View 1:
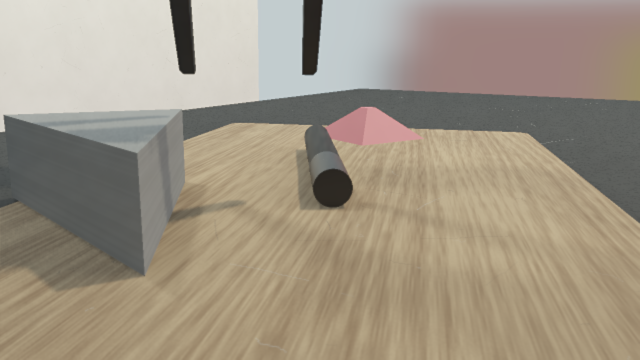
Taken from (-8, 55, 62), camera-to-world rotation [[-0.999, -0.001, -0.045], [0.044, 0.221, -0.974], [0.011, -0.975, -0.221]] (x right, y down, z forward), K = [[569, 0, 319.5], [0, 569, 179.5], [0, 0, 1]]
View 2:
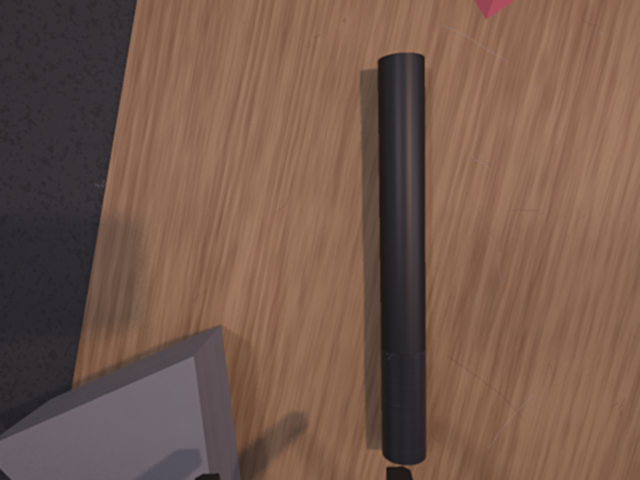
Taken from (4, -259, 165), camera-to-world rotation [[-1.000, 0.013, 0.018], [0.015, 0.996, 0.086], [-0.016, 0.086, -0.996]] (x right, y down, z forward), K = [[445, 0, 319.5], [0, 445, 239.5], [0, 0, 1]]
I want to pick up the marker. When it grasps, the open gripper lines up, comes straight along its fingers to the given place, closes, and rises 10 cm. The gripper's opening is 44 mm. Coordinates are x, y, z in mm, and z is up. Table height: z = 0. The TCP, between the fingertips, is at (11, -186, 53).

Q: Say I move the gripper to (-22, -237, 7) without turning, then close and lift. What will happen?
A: It's held firmly, and lifts cleanly.

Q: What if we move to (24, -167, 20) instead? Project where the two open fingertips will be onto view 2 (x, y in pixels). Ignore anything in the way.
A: (208, 472) and (336, 467)

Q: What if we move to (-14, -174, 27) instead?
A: (317, 464) and (453, 459)

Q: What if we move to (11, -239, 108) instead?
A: (105, 367) and (441, 352)

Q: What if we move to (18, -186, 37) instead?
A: (208, 447) and (354, 441)
